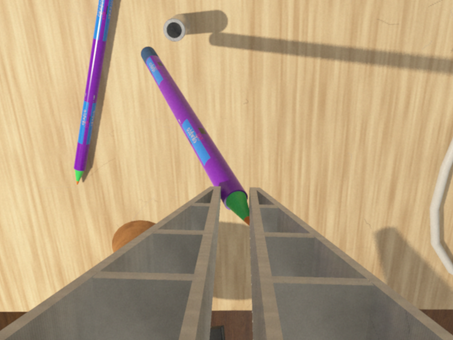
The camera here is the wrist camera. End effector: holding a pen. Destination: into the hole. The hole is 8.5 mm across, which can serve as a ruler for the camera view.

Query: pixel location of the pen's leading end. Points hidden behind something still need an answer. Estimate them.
(147, 53)
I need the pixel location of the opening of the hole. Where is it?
(174, 30)
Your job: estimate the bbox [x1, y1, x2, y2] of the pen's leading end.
[142, 47, 153, 58]
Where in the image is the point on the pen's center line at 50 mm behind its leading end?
(170, 90)
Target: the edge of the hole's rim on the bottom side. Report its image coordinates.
(174, 38)
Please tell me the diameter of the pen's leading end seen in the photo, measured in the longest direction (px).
11 px
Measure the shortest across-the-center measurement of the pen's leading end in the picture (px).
11 px
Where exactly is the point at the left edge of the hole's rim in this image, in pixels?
(166, 30)
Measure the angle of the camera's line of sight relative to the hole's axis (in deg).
10°
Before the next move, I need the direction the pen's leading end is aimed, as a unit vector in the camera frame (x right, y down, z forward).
[-0.35, -0.56, 0.75]
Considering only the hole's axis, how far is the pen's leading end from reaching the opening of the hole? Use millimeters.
Unclear when looking along the axis: roughly 0 to 21 mm. A side view would settle it.
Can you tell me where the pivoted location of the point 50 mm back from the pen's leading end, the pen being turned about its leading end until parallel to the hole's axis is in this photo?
(126, 72)
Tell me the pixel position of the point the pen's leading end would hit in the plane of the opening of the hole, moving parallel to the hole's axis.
(151, 49)
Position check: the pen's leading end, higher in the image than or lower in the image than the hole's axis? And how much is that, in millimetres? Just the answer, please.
Lower, 10.5 mm
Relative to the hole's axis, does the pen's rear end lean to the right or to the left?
Right
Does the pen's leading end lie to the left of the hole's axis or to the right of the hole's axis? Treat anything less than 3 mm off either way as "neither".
Left
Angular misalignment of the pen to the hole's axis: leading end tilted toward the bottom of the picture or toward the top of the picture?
Up
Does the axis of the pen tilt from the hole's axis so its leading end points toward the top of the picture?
Yes
